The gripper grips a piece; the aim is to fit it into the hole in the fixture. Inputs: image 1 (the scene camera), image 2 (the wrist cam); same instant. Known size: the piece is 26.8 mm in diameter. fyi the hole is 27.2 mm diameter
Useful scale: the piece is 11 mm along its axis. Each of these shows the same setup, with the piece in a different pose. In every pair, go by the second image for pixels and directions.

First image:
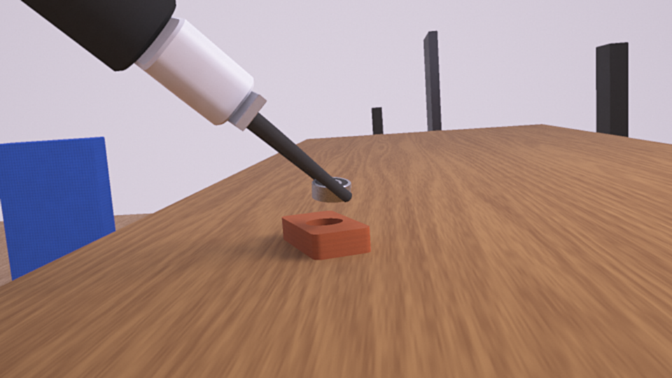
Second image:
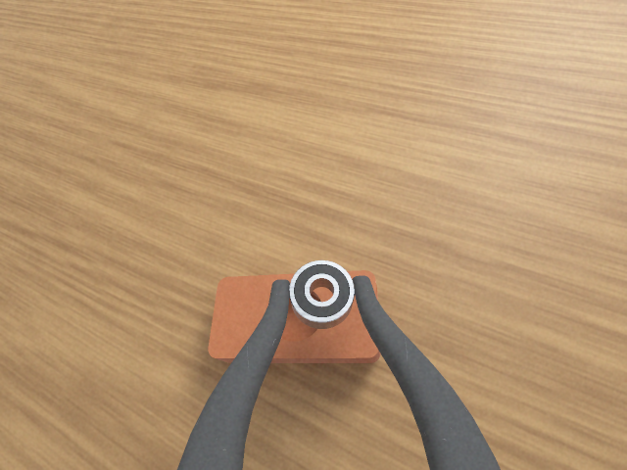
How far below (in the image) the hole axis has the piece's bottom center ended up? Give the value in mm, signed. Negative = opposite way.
-0.4
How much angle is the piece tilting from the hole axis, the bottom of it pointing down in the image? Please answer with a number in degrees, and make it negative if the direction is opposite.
1
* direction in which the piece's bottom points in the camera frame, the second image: [0.02, 0.47, 0.88]

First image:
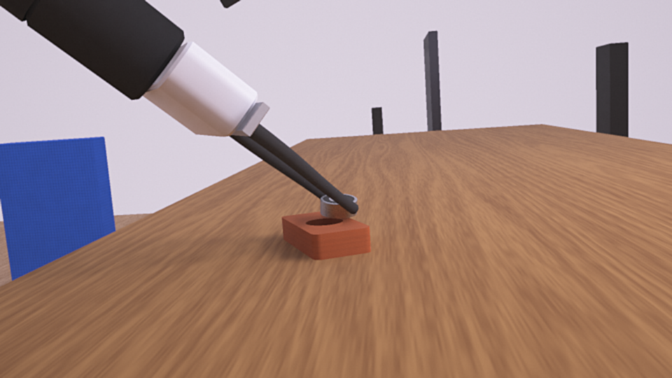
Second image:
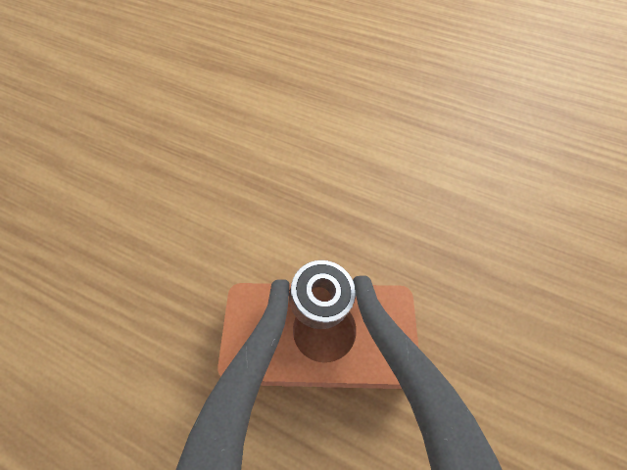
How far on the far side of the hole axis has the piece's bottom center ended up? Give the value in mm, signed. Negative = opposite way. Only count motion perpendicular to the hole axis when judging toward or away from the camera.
12.2
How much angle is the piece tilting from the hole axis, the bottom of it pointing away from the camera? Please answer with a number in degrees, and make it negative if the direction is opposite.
-1
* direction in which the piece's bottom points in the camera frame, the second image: [-0.15, 0.48, 0.87]

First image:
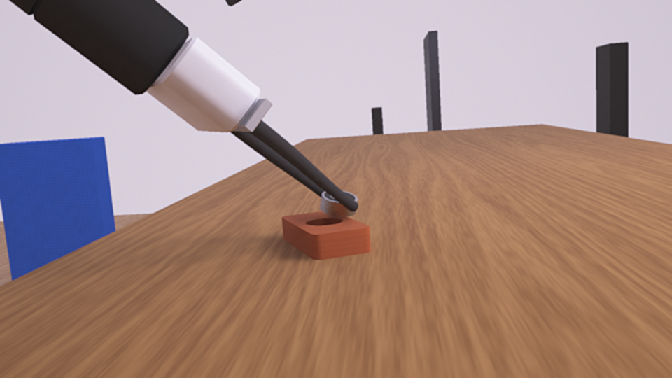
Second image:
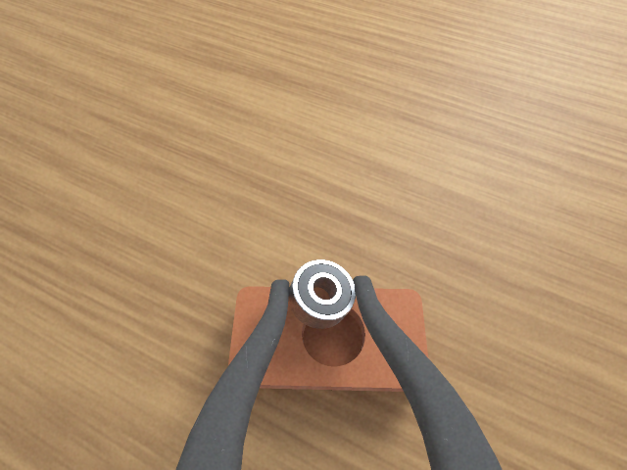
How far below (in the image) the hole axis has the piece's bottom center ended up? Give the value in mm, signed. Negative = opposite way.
-13.5
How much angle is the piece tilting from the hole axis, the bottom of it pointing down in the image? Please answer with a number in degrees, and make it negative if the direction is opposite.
6
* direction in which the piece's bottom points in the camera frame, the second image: [-0.24, 0.53, 0.81]

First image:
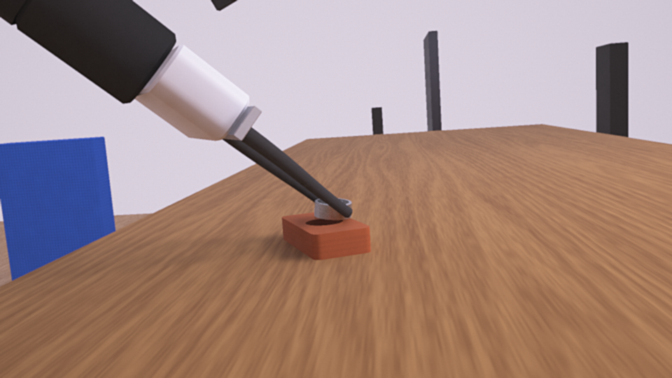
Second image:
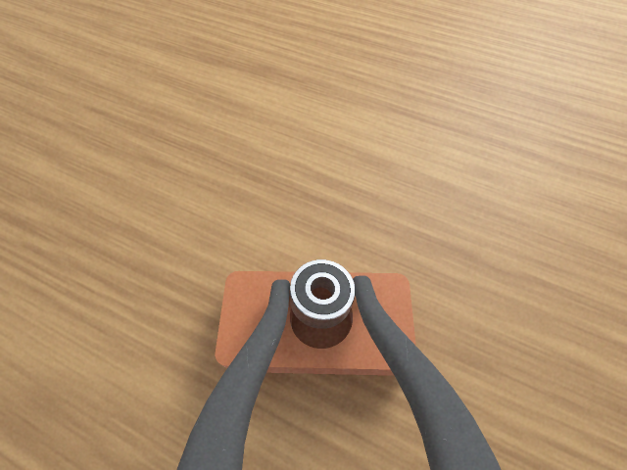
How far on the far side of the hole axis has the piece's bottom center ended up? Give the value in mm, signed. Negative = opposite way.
6.8
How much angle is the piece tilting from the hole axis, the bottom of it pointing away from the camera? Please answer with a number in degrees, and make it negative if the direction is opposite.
-5
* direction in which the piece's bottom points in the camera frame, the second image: [-0.06, 0.54, 0.84]
